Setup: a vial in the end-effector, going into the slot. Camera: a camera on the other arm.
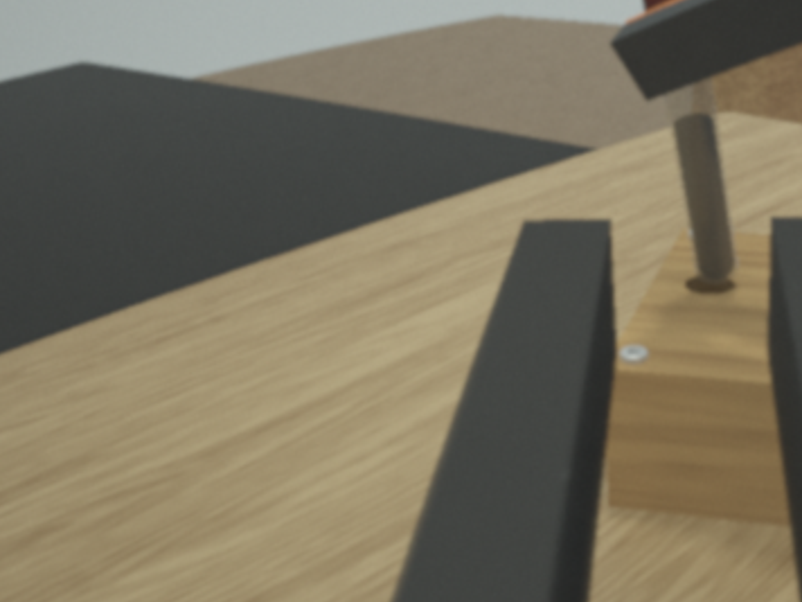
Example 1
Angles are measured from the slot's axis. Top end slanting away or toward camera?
toward
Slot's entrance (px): [709, 284]
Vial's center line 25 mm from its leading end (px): [704, 190]
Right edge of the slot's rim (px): [735, 284]
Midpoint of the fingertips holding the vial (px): [654, 34]
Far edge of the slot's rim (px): [710, 274]
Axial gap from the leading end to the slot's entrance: 4 mm
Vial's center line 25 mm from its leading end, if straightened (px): [718, 175]
